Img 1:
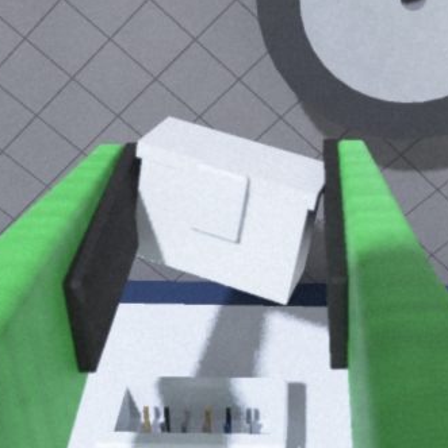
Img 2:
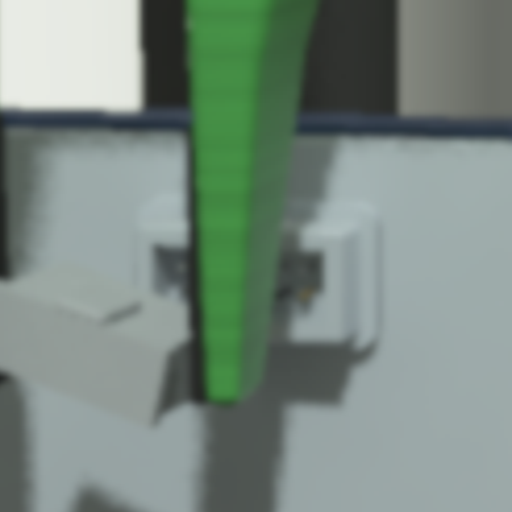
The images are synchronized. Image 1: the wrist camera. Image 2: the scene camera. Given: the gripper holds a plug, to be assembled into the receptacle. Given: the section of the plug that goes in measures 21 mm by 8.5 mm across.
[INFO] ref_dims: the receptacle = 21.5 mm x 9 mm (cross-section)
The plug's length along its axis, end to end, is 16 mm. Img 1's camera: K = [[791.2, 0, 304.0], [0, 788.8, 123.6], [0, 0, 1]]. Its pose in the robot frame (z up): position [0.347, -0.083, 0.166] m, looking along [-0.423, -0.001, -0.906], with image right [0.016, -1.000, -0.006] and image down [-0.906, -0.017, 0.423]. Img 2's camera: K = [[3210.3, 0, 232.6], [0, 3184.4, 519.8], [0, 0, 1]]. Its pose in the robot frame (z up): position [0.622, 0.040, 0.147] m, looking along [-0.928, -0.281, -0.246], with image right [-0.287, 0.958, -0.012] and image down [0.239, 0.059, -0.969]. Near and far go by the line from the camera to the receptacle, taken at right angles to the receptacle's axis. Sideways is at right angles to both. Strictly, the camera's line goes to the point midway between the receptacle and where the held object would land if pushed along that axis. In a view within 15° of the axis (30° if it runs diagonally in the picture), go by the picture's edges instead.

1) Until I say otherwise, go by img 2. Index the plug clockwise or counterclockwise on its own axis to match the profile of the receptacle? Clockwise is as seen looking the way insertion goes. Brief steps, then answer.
Across its leading end, its midline runs from (133, 360) to (148, 290)
Matched to the receptacle, that would run from (141, 362) to (139, 288)
So it's rolled about 15° clockwise
So: Counterclockwise

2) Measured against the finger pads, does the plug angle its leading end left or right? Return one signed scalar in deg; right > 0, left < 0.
12

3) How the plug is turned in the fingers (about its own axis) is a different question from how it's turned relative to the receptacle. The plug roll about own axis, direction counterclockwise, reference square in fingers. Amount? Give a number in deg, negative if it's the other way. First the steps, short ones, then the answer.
Across its leading end, its midline runs from (133, 360) to (148, 290)
Square in the fingers, that would run from (141, 362) to (139, 288)
So it's rolled about 15° clockwise
So: -15

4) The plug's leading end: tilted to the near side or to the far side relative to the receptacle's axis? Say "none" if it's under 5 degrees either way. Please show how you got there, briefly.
Leading end at (140, 325)
10 mm back along its center line: (97, 343)
If it were straight, that would be at (111, 342)
The difference has a component of 14.0 px to the far side
At about 8.49 px/mm, that's 14.0 / 8.49 = 1.6 mm
Its rear end leans asin(1.6 / 10) = 9° that way, so its leading end points to the near side
So: Near side

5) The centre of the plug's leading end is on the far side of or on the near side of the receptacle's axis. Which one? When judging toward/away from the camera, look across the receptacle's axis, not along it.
Far side

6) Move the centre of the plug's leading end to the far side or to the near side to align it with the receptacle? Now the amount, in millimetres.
Near side, 3.7 mm

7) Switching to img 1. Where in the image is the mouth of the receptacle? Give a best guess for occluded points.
(195, 408)

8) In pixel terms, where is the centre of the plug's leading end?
(218, 263)

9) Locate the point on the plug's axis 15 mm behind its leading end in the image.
(236, 162)

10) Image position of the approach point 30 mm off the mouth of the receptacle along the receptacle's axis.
(185, 231)

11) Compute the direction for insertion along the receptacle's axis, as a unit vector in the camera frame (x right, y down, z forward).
[-0.02, 0.91, 0.42]

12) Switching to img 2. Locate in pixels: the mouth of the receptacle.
(237, 284)

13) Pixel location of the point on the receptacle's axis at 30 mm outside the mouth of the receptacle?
(159, 330)

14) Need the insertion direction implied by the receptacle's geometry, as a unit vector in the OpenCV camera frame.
[0.29, -0.24, 0.93]

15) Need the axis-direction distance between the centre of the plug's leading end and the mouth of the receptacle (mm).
24.7 mm

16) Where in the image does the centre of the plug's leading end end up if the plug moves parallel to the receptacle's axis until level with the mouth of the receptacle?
(205, 288)

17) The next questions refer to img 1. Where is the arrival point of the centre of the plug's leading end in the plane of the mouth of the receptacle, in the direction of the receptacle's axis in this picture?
(223, 406)
